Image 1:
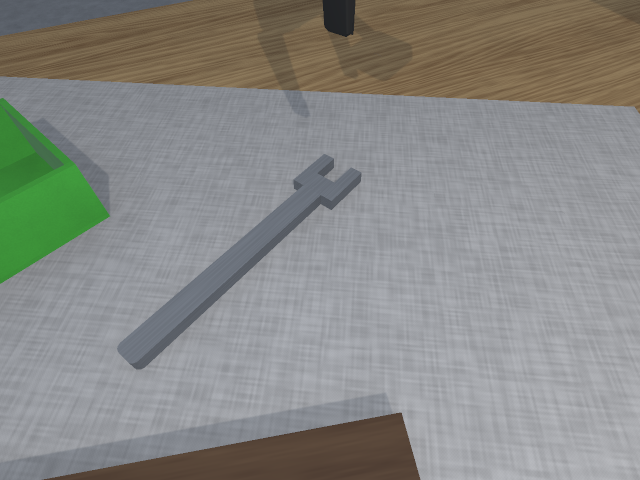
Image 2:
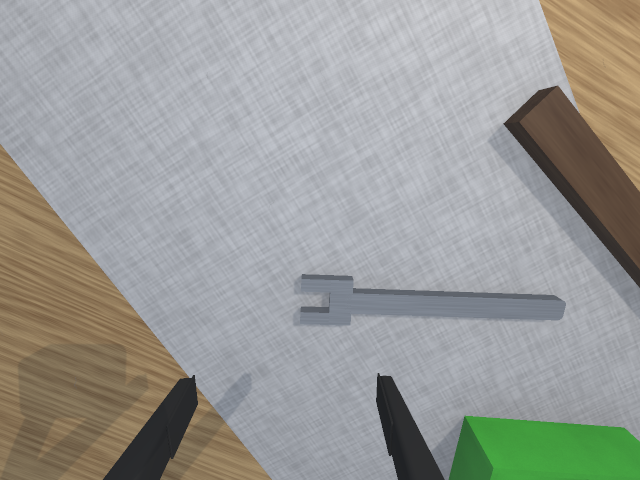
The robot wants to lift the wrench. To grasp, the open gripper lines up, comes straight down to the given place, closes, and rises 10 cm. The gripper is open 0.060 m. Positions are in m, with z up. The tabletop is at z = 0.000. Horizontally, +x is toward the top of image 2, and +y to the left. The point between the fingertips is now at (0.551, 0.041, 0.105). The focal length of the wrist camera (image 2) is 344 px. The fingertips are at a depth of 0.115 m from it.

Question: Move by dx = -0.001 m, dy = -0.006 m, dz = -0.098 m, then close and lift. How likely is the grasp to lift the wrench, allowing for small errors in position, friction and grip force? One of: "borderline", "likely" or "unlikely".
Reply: borderline
